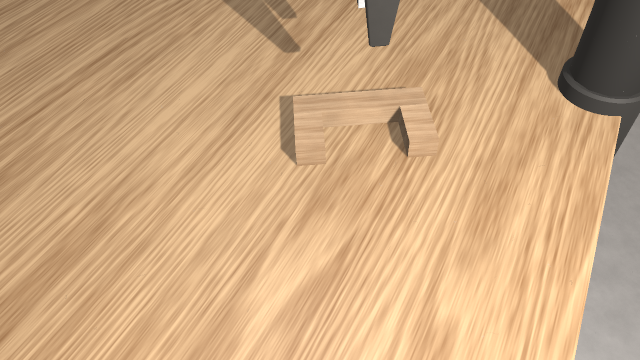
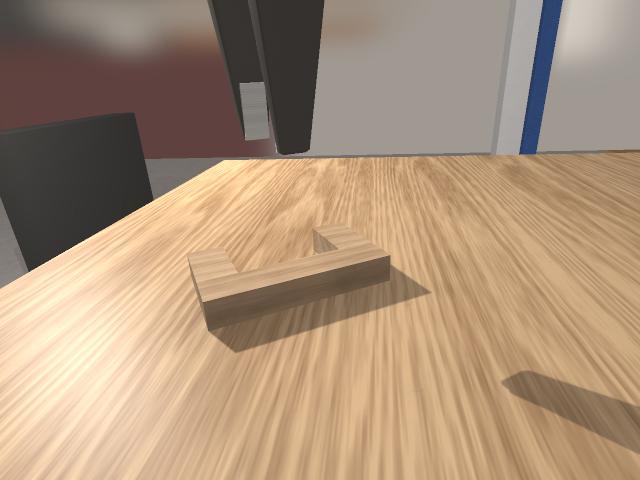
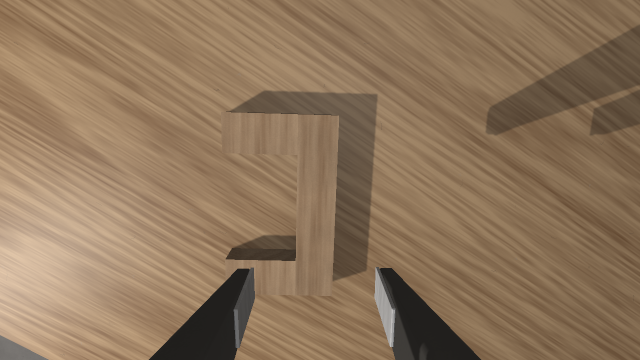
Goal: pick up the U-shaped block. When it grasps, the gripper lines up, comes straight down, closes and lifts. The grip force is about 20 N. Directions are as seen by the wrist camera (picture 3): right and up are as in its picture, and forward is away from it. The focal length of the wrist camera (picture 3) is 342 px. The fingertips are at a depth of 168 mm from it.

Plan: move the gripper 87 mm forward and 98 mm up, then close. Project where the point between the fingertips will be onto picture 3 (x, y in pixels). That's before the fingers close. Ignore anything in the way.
(316, 115)

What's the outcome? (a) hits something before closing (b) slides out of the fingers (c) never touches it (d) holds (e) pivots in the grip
a
